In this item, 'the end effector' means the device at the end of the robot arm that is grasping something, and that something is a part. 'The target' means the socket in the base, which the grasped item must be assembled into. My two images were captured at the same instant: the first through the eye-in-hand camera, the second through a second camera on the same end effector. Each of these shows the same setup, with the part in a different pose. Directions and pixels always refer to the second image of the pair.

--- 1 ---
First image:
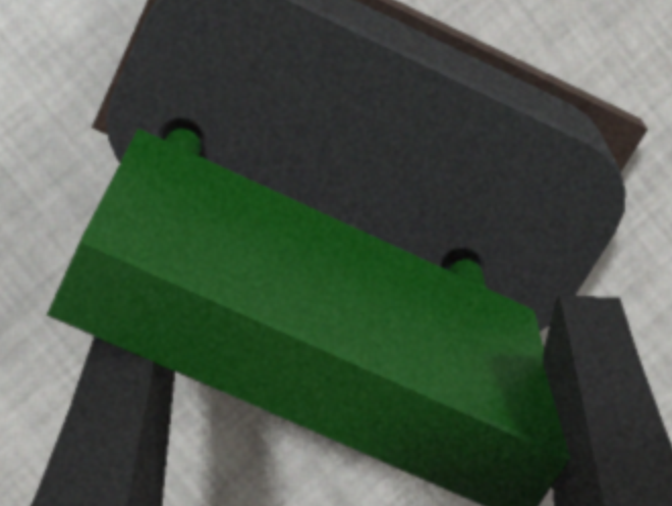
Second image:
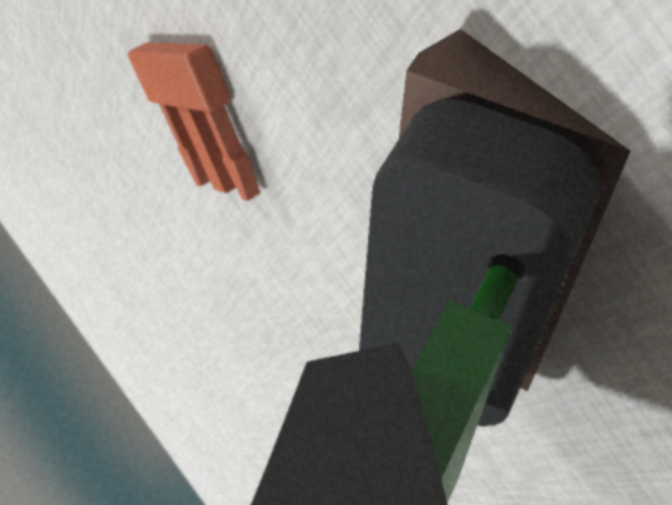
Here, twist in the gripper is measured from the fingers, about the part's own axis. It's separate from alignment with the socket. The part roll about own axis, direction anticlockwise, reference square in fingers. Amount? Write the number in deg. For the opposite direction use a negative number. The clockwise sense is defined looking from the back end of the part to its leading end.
-25

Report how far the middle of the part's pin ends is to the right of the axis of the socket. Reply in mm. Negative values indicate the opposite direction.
-0.2

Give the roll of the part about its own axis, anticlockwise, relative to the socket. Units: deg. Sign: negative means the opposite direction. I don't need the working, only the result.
0
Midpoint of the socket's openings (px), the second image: (485, 340)
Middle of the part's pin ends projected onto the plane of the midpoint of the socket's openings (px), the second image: (484, 339)
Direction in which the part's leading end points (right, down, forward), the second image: [0.43, -0.75, 0.51]

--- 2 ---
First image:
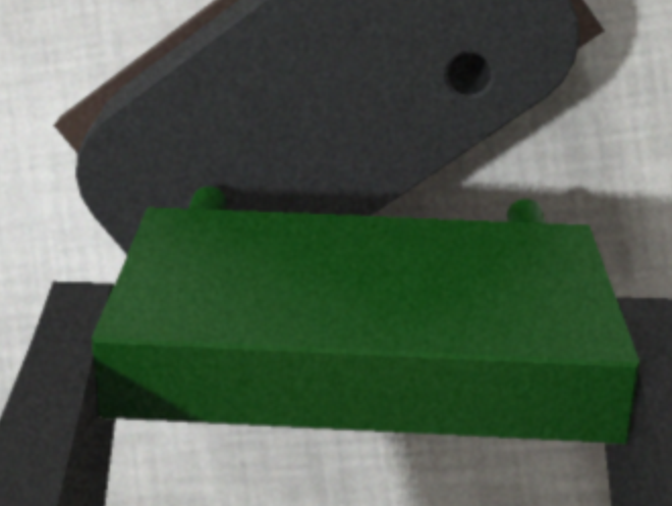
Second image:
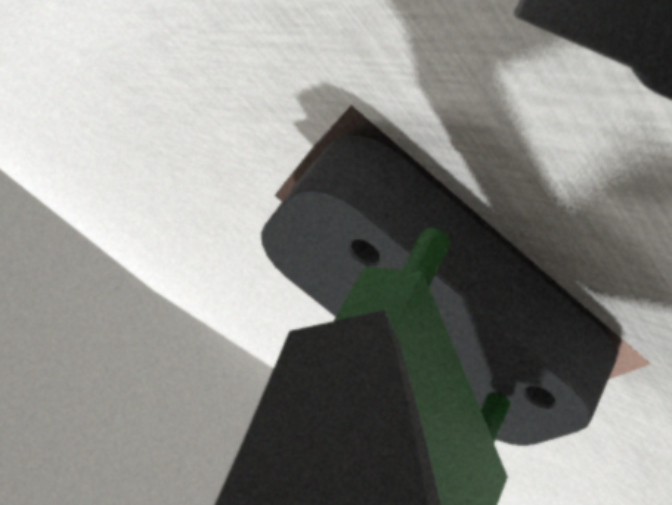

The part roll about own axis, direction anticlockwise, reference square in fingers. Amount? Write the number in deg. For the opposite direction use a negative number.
0

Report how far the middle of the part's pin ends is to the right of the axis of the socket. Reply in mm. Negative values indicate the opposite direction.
2.6

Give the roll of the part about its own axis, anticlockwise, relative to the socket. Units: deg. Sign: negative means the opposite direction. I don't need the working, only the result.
-38
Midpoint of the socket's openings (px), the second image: (454, 327)
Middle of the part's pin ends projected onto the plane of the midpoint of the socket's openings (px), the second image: (475, 317)
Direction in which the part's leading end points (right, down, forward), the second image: [0.41, -0.76, 0.51]

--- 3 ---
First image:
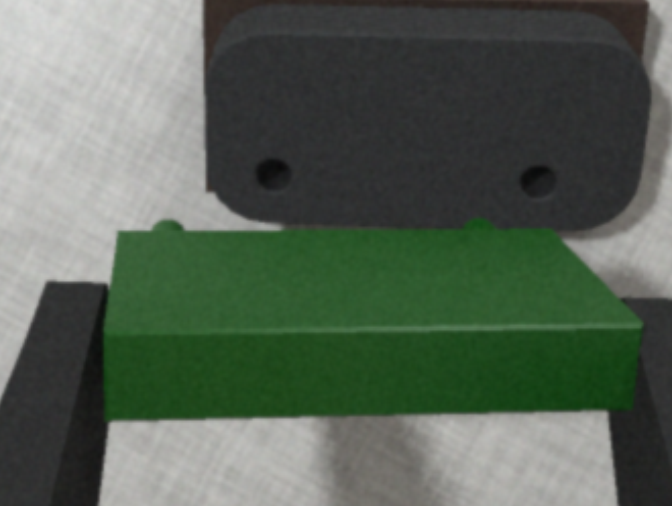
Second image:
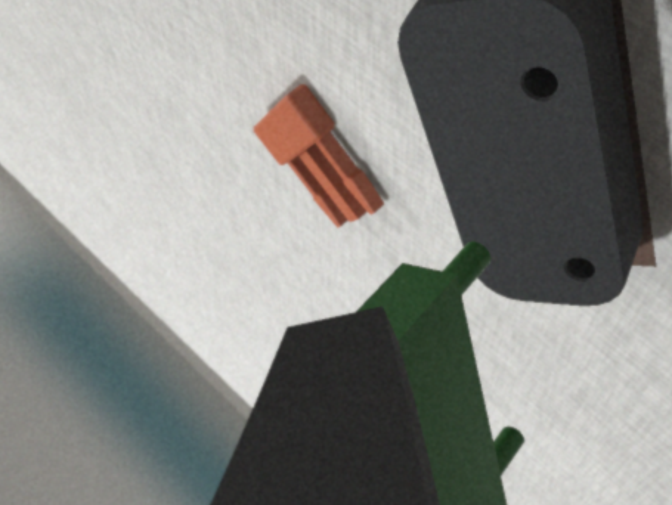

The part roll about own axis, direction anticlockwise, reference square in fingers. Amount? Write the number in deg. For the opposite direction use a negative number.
-1

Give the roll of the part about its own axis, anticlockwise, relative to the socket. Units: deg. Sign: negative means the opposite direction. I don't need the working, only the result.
-1
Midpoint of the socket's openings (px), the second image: (561, 185)
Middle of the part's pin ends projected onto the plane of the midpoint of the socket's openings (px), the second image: (547, 236)
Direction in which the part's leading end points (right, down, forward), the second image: [0.57, -0.62, 0.54]

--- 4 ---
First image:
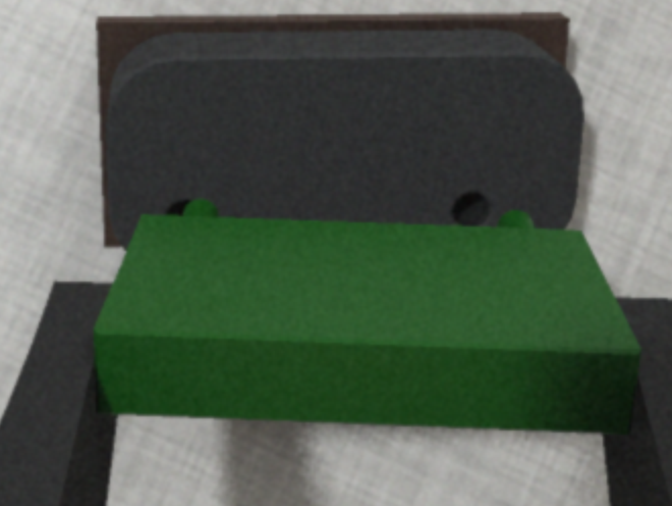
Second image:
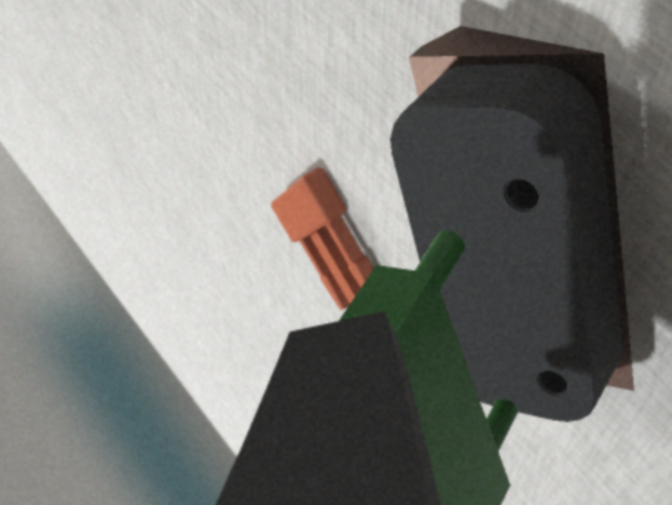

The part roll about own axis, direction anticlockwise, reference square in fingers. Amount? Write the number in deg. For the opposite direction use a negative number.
-1

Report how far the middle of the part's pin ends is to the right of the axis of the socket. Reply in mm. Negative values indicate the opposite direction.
-5.0

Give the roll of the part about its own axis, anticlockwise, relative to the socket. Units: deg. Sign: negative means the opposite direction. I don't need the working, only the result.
-1
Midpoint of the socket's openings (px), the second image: (538, 297)
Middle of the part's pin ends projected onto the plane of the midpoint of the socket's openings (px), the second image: (513, 286)
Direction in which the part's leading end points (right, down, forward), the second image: [0.47, -0.73, 0.50]

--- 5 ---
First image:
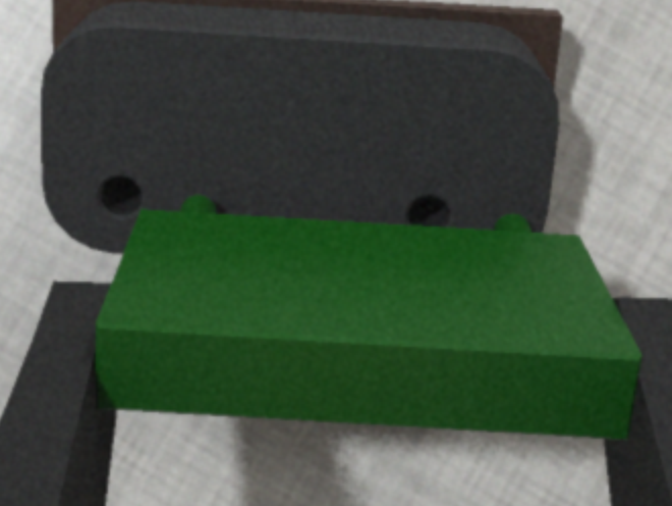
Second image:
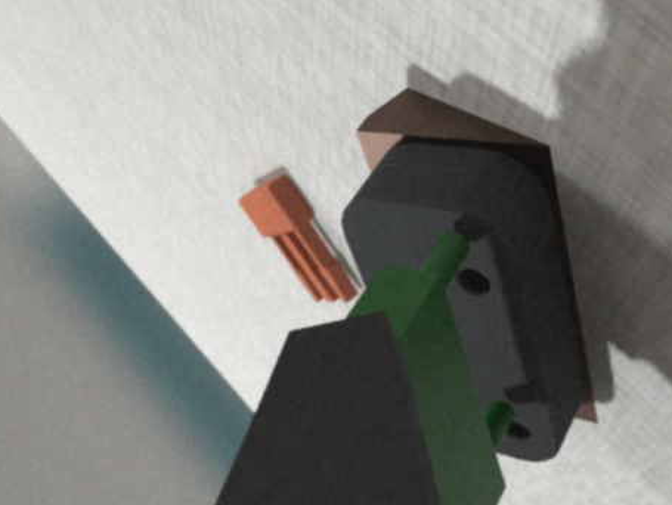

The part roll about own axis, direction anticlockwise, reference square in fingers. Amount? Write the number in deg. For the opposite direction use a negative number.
-2

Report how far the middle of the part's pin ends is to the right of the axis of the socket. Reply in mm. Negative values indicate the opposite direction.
-5.2

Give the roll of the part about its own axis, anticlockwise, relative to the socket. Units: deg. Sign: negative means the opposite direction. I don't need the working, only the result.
0
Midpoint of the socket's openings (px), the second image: (497, 364)
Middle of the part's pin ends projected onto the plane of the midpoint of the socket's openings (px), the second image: (487, 324)
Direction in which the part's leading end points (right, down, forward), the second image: [0.47, -0.72, 0.51]

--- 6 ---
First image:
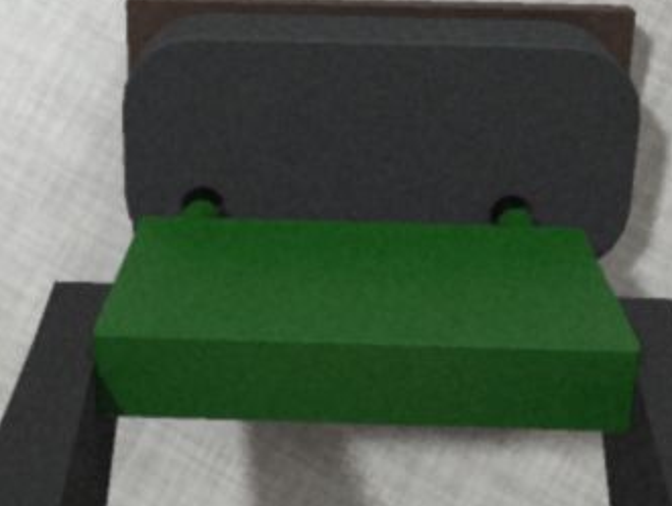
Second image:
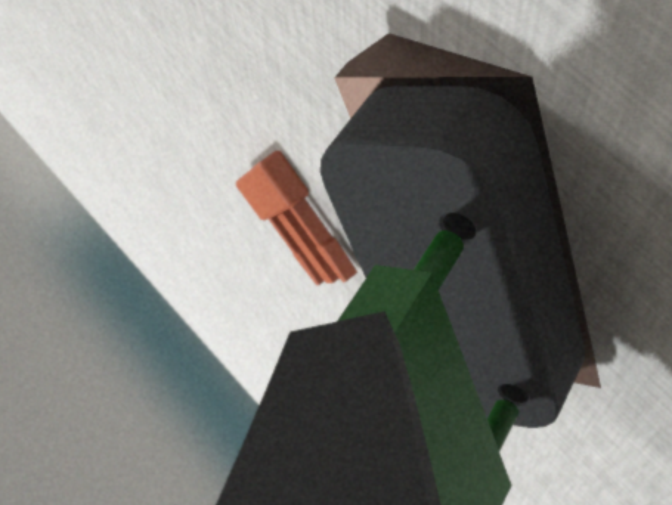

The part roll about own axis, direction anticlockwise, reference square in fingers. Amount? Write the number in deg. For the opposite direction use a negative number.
0

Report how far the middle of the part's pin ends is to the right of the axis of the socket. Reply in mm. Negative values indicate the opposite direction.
0.0

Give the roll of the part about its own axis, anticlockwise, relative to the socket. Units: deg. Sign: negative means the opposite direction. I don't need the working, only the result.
0
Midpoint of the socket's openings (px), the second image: (488, 319)
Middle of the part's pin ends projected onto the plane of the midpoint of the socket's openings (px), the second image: (488, 319)
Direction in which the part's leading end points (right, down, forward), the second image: [0.47, -0.73, 0.50]
